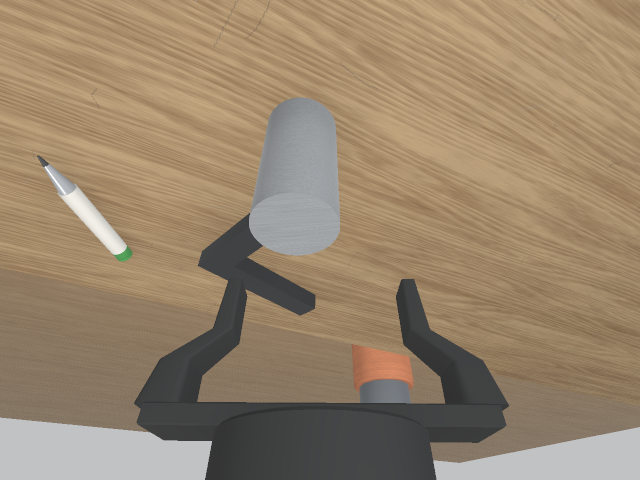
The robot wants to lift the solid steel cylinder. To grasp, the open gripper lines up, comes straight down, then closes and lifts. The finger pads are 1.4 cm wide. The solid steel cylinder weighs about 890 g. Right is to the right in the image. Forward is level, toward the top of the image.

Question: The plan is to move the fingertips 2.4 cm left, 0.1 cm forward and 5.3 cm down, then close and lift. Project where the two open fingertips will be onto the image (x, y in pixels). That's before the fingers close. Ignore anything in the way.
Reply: [211, 194] and [333, 194]

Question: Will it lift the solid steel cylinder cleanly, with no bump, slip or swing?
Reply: No.

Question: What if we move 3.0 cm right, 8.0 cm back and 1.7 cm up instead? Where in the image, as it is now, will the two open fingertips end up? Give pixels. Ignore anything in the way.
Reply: [321, 397] and [434, 398]

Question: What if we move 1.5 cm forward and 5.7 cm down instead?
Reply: [257, 167] and [386, 167]

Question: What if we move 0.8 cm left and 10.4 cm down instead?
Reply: [257, 138] and [359, 138]

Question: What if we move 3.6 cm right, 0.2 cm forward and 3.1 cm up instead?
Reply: [340, 364] and [524, 365]

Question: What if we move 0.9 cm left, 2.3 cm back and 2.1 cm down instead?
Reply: [240, 277] and [364, 277]

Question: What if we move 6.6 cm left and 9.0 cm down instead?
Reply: [151, 152] and [257, 152]

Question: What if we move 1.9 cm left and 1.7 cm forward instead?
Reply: [184, 260] and [353, 261]
